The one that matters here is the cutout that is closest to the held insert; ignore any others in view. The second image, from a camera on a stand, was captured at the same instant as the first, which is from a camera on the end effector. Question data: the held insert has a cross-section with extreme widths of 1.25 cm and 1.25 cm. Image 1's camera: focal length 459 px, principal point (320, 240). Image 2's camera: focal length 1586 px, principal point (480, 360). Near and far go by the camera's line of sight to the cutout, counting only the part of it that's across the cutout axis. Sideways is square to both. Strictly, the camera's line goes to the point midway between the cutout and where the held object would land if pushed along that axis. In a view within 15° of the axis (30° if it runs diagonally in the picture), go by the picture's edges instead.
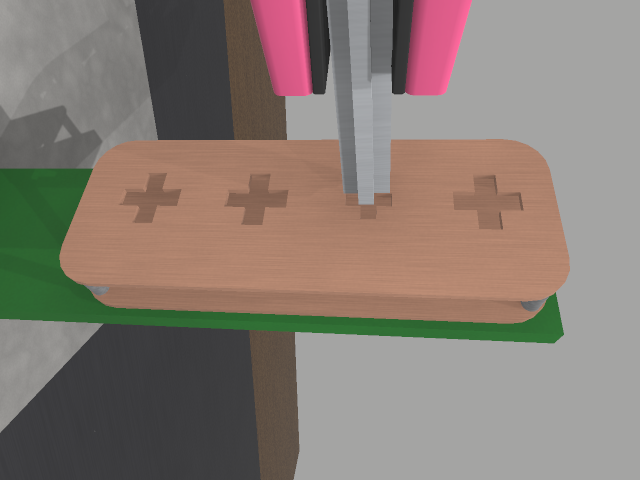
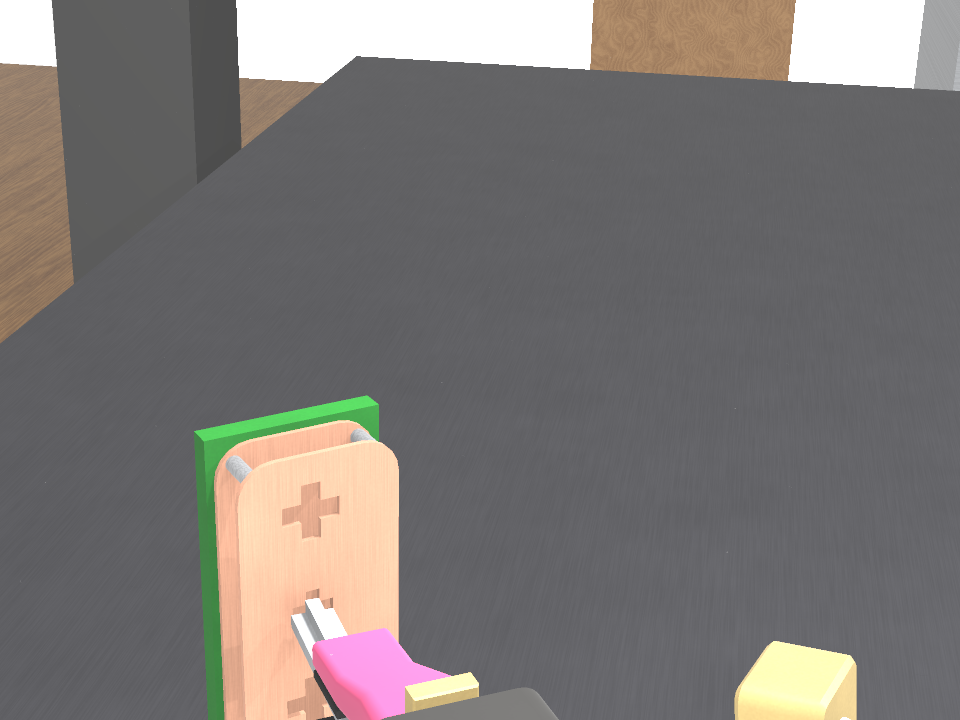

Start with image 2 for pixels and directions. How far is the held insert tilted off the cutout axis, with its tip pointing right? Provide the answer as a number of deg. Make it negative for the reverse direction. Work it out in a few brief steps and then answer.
Tip at (311, 616)
10 mm back along its center line: (320, 634)
If it were straight, that would be at (326, 632)
The difference has a component of 5.6 px left
At about 3.58 px/mm, that's 5.6 / 3.58 = 1.6 mm
Its back end leans asin(1.6 / 10) = 9° that way, so its tip points right
Final answer: 9
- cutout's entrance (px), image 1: (368, 199)
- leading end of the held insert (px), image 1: (366, 189)
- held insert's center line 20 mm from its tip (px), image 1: (364, 129)
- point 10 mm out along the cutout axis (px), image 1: (368, 177)
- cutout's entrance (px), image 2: (313, 609)
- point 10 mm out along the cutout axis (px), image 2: (327, 625)
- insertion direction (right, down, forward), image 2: [-0.51, -0.34, 0.79]
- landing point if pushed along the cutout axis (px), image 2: (308, 612)
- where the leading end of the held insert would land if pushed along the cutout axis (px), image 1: (366, 194)
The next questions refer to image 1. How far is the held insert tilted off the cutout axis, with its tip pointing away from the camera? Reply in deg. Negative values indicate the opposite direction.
-10
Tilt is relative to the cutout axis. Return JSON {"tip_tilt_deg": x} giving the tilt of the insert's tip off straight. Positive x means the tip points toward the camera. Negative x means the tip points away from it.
{"tip_tilt_deg": 10}
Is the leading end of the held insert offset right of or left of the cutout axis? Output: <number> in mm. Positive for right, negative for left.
-0.5
